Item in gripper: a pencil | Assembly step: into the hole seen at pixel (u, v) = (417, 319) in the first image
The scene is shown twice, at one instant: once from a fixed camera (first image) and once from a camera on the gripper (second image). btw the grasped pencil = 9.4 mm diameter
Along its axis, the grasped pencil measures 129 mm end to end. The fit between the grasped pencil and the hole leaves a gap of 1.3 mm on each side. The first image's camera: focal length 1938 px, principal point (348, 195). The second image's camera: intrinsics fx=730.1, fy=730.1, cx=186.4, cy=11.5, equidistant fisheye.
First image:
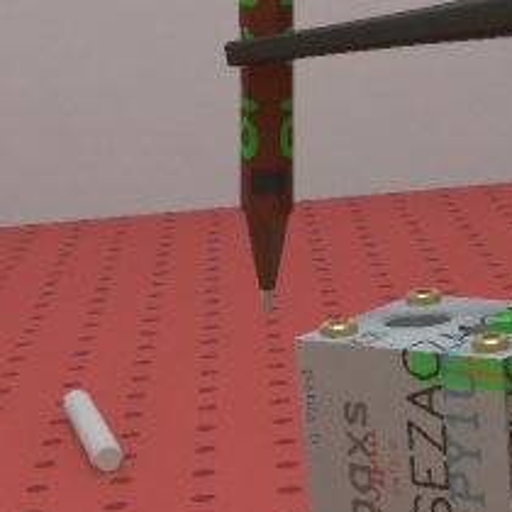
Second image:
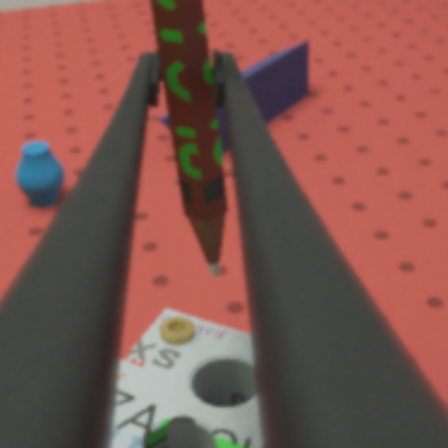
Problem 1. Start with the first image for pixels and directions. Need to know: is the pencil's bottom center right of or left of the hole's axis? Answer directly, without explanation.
Left
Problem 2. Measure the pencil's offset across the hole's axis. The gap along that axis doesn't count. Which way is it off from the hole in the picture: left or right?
Left
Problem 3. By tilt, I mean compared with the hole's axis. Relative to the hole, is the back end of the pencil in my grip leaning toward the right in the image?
Yes
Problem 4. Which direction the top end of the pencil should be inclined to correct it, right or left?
It should be inclined to the left.
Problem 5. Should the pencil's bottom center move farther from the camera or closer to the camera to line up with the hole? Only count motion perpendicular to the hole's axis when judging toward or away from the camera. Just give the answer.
Closer
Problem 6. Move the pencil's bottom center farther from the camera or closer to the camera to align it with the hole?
Closer
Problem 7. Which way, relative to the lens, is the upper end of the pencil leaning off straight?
Toward the lens
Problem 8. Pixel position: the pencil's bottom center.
(267, 314)
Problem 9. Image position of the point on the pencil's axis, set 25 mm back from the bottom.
(267, 176)
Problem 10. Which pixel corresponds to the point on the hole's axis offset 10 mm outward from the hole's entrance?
(413, 263)
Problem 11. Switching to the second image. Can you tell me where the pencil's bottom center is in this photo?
(215, 276)
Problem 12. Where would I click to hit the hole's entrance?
(226, 380)
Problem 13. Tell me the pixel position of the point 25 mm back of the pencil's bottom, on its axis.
(201, 179)
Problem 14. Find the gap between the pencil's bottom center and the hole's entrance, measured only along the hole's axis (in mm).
2.3
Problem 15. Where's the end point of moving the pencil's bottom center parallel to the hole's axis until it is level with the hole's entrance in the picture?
(216, 285)
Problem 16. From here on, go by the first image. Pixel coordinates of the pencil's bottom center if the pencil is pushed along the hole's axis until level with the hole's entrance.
(268, 326)
